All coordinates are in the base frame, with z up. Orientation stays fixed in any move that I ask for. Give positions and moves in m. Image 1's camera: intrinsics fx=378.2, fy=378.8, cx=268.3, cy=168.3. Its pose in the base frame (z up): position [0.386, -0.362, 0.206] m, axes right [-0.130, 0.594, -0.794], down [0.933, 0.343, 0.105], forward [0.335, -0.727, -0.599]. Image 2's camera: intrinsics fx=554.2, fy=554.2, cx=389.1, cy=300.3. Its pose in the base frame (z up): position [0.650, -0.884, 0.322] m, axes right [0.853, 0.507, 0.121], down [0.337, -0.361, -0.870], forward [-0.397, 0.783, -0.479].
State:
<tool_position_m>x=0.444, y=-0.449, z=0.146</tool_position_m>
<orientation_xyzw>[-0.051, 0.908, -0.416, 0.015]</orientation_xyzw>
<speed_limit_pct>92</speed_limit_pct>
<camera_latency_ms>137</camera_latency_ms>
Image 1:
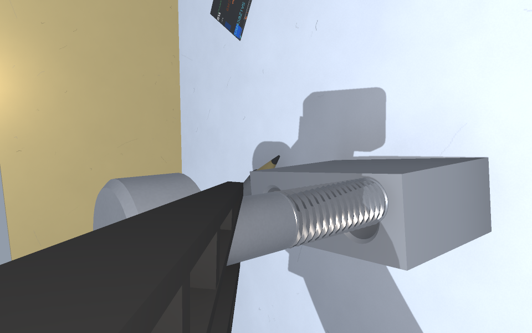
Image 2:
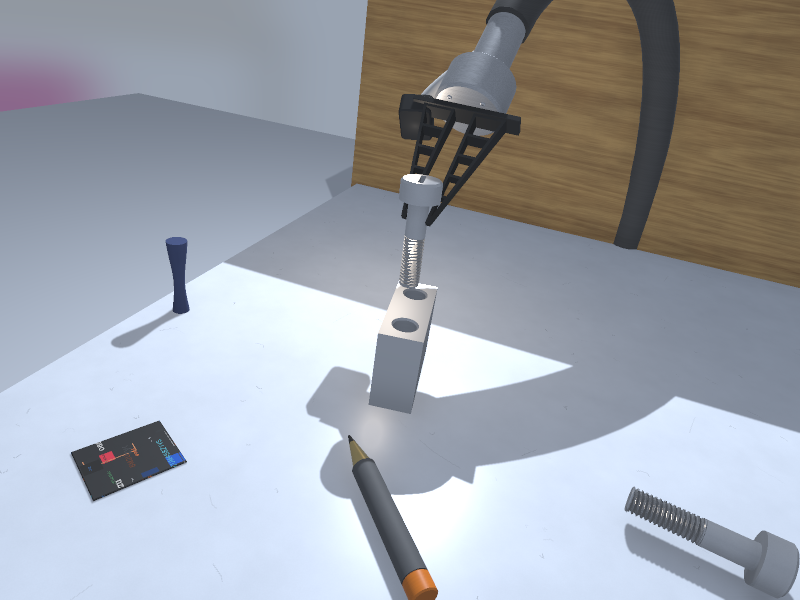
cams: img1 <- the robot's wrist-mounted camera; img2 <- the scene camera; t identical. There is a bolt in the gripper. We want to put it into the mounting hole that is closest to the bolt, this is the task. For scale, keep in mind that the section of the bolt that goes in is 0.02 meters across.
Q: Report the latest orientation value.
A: [-0.051, 0.908, -0.416, 0.015]
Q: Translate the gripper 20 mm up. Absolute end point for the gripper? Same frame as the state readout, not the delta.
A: x=0.444, y=-0.449, z=0.166
